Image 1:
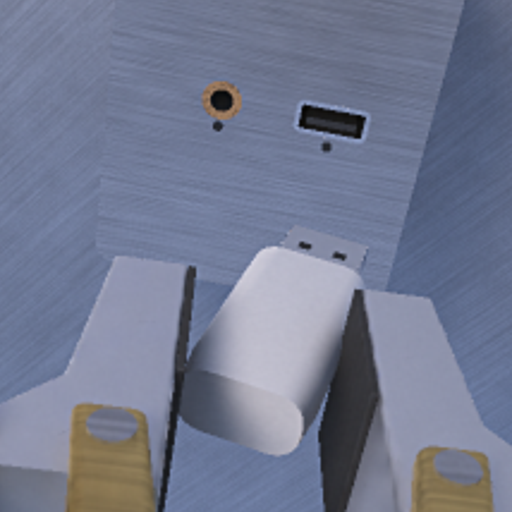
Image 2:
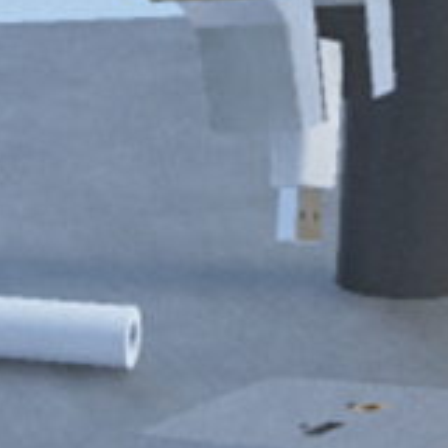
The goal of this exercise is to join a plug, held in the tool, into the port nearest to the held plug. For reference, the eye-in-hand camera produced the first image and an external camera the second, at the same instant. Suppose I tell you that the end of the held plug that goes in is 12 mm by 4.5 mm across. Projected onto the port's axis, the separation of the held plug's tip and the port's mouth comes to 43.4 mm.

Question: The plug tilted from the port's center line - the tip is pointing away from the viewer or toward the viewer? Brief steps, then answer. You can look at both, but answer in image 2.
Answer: If it were straight, the plug would be seen about 81° from end-on
It's seen about 90° from end-on
Its rear end leans 90 - 81 = 9° away from the viewer, so its tip points toward the viewer
=> toward
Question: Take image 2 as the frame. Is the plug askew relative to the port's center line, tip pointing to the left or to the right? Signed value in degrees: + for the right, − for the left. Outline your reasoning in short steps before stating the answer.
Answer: Tip at [299, 241]
20 mm back along its center line: [304, 150]
If it were straight, that would be at [295, 151]
The difference has a component of 9.2 px to the right
At about 4.6 px/mm, that's 9.2 / 4.6 = 2.0 mm
Its rear end leans asin(2.0 / 20) = 6° that way, so its tip points to the left
=> -6
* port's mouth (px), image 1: [331, 121]
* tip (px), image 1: [328, 247]
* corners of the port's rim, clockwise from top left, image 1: [302, 103], [366, 116], [360, 139], [297, 127]
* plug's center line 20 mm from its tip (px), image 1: [293, 311]
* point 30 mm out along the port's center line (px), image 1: [324, 189]
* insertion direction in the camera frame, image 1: [0.11, -0.51, 0.86]
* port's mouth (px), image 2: [323, 429]
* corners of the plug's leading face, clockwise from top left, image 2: [276, 240], [293, 241], [322, 242], [304, 241]
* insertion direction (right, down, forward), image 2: [0.10, 0.95, 0.30]
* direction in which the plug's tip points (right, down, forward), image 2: [-0.03, 0.99, 0.15]
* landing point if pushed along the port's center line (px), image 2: [307, 429]
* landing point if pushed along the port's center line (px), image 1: [338, 138]
